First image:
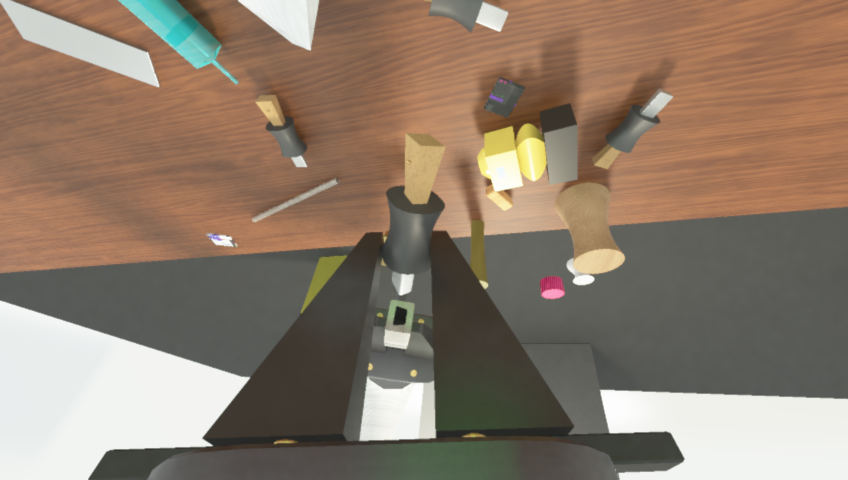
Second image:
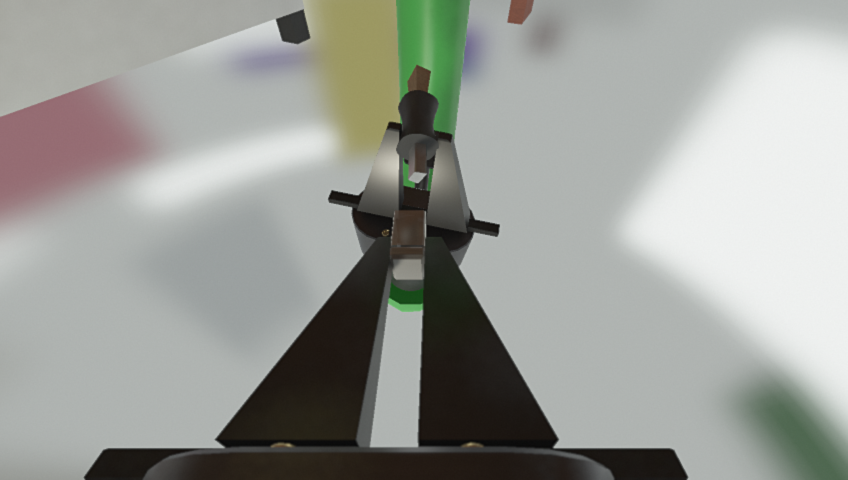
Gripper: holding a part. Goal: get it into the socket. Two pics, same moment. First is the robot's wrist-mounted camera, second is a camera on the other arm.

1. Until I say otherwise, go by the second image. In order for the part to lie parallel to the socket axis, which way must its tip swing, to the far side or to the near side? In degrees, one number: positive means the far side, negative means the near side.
-18

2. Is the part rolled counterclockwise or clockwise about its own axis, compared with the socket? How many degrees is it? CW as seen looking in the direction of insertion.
counterclockwise, 28 deg
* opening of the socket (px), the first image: (400, 316)
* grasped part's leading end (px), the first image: (401, 286)
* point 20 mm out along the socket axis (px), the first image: (403, 298)
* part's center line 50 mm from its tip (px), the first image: (417, 184)
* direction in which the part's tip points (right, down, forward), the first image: [-0.17, 0.82, 0.54]
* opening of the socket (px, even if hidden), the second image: (410, 223)
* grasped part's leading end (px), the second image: (416, 177)
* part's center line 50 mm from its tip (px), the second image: (418, 98)
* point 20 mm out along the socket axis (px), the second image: (412, 192)
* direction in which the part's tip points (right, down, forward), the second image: [0.00, 0.94, -0.33]
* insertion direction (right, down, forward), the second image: [0.00, 0.80, -0.61]
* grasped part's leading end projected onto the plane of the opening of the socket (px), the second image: (414, 223)
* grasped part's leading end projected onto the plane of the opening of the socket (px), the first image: (397, 315)

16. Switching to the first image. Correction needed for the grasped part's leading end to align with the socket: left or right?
right

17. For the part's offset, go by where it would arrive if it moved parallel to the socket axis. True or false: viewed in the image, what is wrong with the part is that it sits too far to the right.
False
